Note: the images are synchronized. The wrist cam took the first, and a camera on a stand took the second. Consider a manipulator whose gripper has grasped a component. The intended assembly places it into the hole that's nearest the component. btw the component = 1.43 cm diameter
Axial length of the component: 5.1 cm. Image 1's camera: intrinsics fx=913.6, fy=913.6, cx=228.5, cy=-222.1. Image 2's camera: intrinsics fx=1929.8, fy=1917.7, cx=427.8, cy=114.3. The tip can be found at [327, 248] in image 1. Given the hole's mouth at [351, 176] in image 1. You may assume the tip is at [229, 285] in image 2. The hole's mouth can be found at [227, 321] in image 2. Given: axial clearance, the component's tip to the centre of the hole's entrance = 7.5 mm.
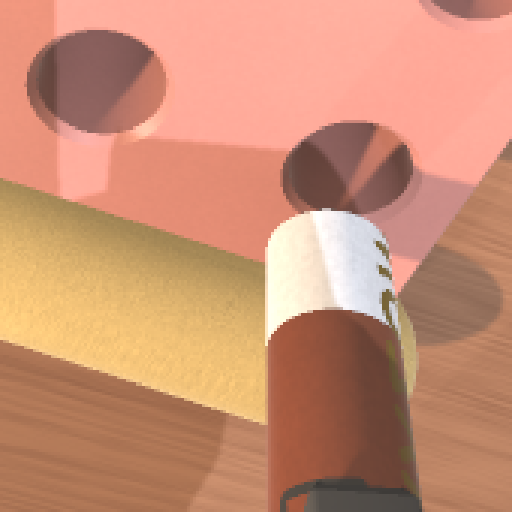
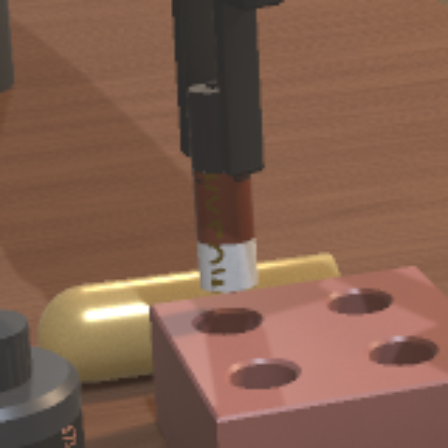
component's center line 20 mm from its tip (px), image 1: [339, 431]
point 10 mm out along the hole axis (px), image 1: [363, 244]
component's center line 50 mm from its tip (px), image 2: [215, 87]
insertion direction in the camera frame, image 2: [0.02, 0.96, 0.28]
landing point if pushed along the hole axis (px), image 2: [230, 313]
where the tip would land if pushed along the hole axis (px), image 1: [321, 197]

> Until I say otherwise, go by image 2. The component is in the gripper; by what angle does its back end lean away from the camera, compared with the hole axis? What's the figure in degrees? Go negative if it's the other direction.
+5

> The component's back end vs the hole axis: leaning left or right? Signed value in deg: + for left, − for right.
+1

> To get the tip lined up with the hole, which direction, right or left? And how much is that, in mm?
left, 0.9 mm

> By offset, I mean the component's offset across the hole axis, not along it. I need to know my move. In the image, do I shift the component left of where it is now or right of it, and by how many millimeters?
Left of it, 0.9 mm

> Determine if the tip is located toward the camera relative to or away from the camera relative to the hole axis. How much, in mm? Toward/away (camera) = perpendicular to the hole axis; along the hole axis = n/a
away, 5.0 mm

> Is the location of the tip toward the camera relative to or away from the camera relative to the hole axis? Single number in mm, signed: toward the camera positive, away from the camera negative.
-5.0

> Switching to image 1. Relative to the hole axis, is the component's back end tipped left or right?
left

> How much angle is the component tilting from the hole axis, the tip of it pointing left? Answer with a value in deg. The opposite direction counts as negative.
-3

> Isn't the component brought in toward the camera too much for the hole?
No

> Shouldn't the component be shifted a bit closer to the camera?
Yes
